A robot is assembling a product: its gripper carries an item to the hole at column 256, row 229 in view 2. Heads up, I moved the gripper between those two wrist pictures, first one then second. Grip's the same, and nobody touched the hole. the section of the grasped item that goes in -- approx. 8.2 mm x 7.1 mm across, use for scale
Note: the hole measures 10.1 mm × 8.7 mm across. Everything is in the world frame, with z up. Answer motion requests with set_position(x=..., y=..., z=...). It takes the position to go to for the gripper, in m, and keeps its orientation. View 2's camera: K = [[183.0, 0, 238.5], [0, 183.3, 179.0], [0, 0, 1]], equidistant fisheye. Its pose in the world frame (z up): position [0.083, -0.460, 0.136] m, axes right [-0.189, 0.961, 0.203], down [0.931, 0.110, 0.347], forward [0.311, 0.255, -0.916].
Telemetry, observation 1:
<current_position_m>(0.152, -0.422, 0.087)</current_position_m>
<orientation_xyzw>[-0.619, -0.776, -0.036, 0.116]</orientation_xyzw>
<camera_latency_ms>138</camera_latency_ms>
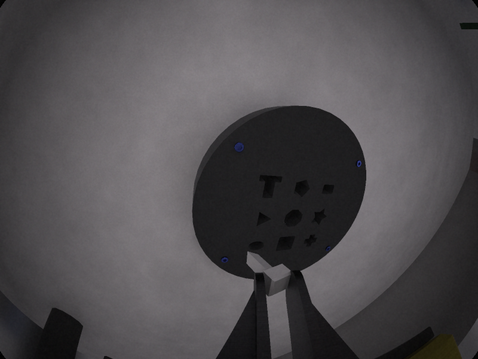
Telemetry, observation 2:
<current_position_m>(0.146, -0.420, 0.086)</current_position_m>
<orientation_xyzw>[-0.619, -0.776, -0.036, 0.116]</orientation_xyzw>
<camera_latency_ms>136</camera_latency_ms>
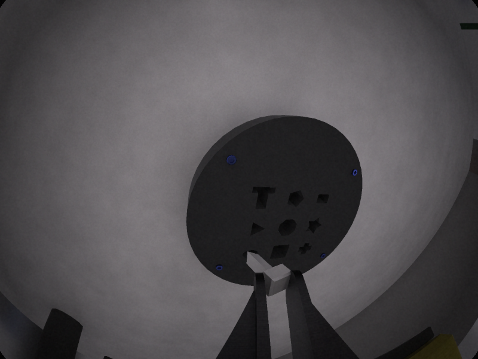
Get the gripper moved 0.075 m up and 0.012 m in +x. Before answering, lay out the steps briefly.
Now at (0.146, -0.420, 0.086)
Move by (0.012, 0.000, 0.075)
x: 0.146 + 0.012 = 0.158
y: -0.420 + 0.000 = -0.420
z: 0.086 + 0.075 = 0.161
So: set_position(x=0.158, y=-0.420, z=0.161)
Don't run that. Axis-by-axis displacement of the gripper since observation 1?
(-0.006, 0.002, -0.001)
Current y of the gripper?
-0.420
